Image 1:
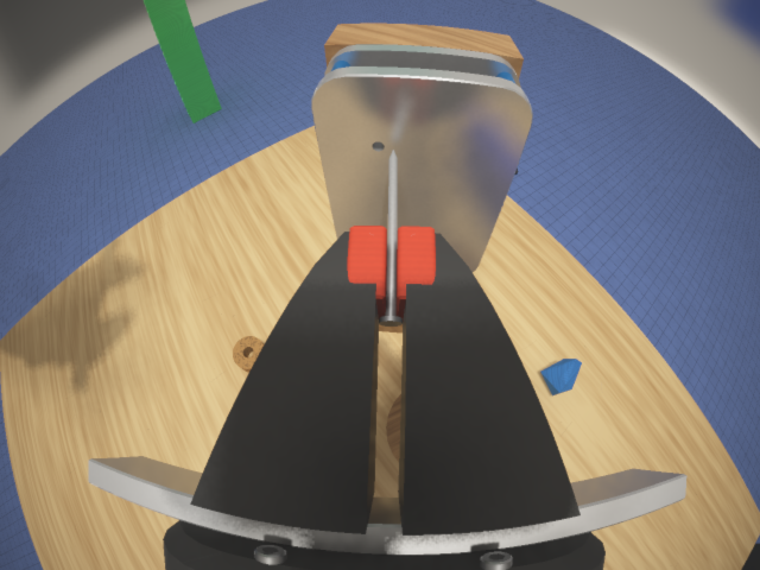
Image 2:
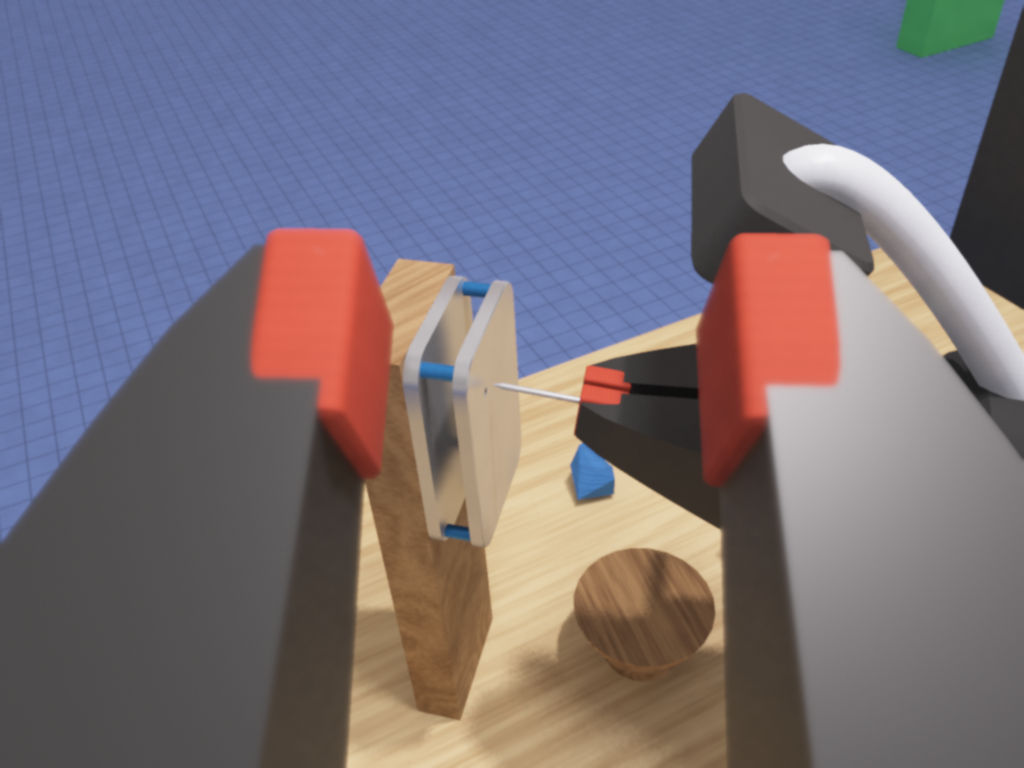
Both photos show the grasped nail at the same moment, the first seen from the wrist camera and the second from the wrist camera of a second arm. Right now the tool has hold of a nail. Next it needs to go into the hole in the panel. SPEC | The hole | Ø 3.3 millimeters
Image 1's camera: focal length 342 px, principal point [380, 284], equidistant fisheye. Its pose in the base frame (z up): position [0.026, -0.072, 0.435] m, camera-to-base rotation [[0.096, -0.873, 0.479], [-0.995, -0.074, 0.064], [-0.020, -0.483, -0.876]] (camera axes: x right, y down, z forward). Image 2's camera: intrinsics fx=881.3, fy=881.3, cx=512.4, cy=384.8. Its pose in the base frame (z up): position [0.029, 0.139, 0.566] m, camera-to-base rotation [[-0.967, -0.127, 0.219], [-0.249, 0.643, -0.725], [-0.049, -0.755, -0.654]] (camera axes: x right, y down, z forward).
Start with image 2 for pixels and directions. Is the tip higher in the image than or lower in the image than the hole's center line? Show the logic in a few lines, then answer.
Tip at [493, 384], hole at [485, 392]
Gap along the axis ≈ 1.5 mm
Pushed straight in, it lands at [489, 383]
Its miss has a component of 8.9 px up in the image
Scale that way ≈ 3.08 px/mm
Offset = 8.9 / 3.08 = 2.9 mm
So: Higher

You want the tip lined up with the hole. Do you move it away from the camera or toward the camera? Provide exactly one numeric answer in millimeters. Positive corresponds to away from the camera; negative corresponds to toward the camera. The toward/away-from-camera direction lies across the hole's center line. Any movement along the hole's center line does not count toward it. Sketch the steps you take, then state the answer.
Image 2: tip at [493, 384], hole at [485, 392]
Image 1: tip at [393, 150], hole at [378, 146]
Let g be the gap along the axis, d the offset away from image 2's camera, and s the offset downward in image 2
s ≈ -2.9 mm
In image 2 it looks 2.1 mm out along the axis: 0.97 g + 0.25 d = 2.1
In image 1 it looks 4.1 mm across the axis (right is positive): 0.83 d - 0.56 s = 4.1
Solving: g = 1.4 mm, d = 3.0 mm
So: -3.0

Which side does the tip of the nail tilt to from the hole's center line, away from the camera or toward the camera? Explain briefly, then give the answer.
Tip at [493, 384]
20 mm back along its center line: [553, 395]
If it were straight, that would be at [553, 392]
The difference has a component of 1.4 px away from the camera
At about 0.54 px/mm, that's 1.4 / 0.54 = 2.6 mm
Its rear end leans asin(2.6 / 20) = 7° that way, so its tip points toward the camera
So: Toward

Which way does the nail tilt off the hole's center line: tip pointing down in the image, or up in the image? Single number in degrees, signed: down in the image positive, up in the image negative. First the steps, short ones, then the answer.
Tip at [493, 384]
20 mm back along its center line: [553, 395]
If it were straight, that would be at [553, 392]
The difference has a component of 3.4 px down in the image
At about 3.1 px/mm, that's 3.4 / 3.1 = 1.1 mm
Its rear end leans asin(1.1 / 20) = 3° that way, so its tip points up in the image
So: -3
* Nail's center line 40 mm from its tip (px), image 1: [391, 294]
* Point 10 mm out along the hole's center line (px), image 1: [374, 171]
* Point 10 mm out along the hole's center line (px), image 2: [515, 396]
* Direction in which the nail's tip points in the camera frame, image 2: [-0.98, -0.18, 0.09]
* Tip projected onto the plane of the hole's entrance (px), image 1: [393, 146]

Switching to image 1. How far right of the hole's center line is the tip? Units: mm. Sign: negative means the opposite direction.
4.1
